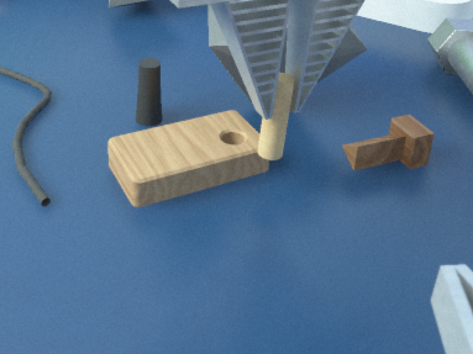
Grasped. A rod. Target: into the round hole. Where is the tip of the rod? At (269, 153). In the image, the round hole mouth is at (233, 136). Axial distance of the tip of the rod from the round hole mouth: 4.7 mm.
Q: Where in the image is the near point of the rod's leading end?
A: (269, 159)
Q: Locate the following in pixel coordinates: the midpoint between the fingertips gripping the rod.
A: (277, 110)
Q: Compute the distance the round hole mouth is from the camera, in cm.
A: 30.8 cm
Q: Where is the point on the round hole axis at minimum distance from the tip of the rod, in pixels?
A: (233, 128)
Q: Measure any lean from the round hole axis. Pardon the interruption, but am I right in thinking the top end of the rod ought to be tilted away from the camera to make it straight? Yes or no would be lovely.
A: No
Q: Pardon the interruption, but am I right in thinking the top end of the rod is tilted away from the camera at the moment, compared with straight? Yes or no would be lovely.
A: Yes
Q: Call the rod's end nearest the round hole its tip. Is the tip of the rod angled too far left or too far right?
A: Too far left
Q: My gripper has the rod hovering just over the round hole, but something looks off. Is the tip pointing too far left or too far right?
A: Too far left.
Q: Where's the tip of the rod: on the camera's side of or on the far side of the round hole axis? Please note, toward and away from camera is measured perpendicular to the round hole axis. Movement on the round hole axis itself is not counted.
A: camera's side
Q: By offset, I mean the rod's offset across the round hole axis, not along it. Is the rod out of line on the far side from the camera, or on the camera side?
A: On the camera side, 16.9 mm.
